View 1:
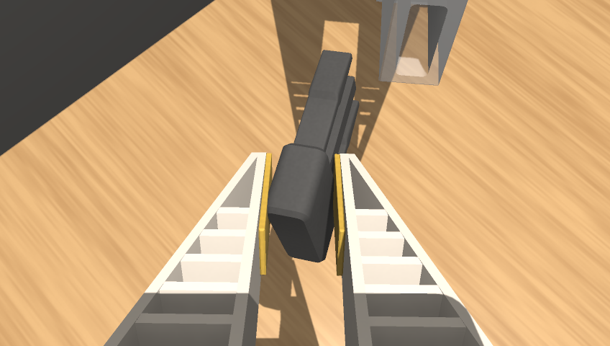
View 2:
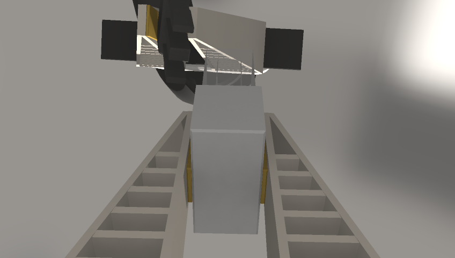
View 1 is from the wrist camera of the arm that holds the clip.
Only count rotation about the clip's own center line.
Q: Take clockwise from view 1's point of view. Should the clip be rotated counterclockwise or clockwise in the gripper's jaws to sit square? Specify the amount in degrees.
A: 10° clockwise
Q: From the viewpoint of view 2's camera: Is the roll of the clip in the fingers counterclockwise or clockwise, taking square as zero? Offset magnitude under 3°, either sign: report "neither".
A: Clockwise
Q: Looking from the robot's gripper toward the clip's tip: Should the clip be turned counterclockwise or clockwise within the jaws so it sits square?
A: Clockwise
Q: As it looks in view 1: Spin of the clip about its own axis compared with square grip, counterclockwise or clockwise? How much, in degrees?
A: 10° counterclockwise
